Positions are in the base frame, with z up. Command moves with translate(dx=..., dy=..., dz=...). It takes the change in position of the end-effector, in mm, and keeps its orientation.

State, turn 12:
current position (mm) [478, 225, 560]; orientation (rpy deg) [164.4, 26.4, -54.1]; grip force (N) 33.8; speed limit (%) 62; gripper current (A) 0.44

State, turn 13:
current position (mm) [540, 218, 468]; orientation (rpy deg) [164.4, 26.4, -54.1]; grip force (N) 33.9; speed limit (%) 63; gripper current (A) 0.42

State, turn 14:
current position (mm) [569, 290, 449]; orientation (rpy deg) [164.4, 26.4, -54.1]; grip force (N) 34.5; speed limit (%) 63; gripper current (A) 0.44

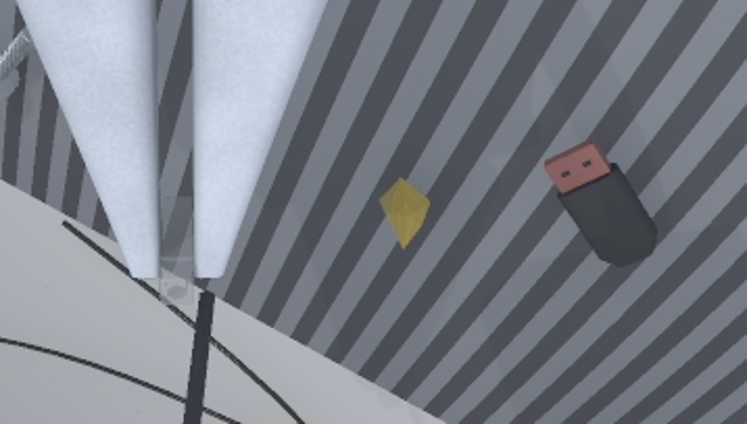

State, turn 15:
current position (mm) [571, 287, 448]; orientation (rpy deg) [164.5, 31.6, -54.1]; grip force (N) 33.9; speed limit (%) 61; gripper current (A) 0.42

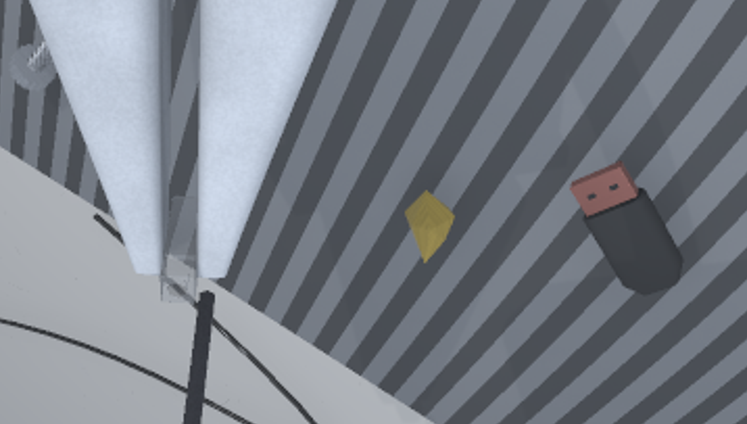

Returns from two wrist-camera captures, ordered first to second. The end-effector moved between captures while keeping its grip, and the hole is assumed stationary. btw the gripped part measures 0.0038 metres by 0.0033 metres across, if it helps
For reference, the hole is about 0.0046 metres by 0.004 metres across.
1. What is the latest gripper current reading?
0.42 A
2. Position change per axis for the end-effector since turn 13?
[31, 69, -20]
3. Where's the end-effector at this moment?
[571, 287, 448]
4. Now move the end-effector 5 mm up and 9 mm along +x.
translate(dx=9, dy=0, dz=5)
